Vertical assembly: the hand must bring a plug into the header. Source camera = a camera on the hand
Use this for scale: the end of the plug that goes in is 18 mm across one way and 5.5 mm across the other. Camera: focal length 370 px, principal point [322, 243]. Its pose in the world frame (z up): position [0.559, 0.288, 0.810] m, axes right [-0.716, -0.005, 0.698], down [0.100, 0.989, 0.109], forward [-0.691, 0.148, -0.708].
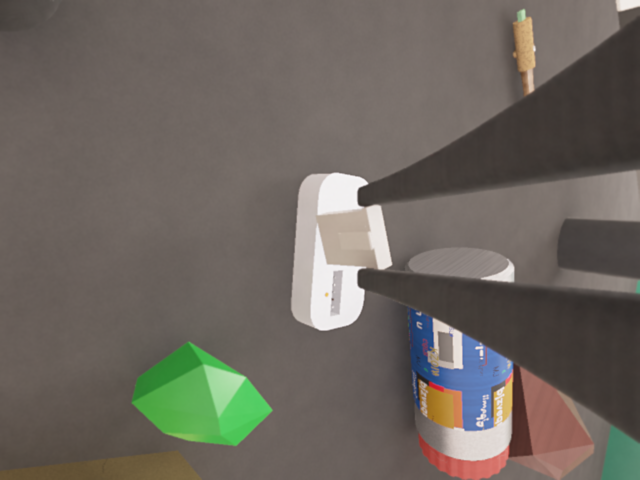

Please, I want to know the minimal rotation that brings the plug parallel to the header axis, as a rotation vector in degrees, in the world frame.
[-7, -5, 0]
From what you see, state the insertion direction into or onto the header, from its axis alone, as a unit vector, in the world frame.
[0.00, 0.00, -1.00]
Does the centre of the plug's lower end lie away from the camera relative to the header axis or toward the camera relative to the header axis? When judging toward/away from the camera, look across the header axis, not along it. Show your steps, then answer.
Leading end at [326, 238], header at [336, 293]
Gap along the axis ≈ 4.8 mm
Pushed straight in, it lands at [317, 237]
Its miss has a component of 30.9 px toward the camera
Scale that way ≈ 1.82 px/mm
Offset = 30.9 / 1.82 = 17.0 mm
=> toward
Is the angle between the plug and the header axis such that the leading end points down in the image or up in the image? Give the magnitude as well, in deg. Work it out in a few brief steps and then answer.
Leading end at [326, 238]
20 mm back along its center line: [366, 237]
If it were straight, that would be at [370, 244]
The difference has a component of 5.5 px up in the image
At about 3.15 px/mm, that's 5.5 / 3.15 = 1.7 mm
Its tail end leans asin(1.7 / 20) = 5° that way, so its leading end points down in the image
=> down, 5 degrees
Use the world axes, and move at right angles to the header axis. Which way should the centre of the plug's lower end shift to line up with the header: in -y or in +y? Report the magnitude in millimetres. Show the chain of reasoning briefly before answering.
Move down in the image ≈ 19.2 mm, along [0.29, 0.96, 0.00]
Move away from the camera ≈ 17.0 mm, along [-0.96, 0.29, 0.00]
y: 19.2 × 0.96 + 17.0 × 0.29 = 23.4 mm
=> +y, 23.4 mm
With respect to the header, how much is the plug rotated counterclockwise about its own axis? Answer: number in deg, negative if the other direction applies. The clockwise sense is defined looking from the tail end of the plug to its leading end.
16
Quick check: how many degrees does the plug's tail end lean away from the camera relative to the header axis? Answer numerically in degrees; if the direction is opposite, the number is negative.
-7
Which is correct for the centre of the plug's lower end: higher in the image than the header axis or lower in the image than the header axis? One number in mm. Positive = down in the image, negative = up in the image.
-19.2
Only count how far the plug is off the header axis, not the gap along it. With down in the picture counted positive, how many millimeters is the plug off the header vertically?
-19.2 mm
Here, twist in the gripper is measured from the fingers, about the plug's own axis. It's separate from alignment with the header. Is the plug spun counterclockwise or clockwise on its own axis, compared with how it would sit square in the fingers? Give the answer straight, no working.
counterclockwise
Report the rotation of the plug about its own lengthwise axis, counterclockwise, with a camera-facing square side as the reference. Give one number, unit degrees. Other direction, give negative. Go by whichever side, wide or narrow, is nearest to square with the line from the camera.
15
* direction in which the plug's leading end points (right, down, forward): [-0.62, 0.00, 0.78]
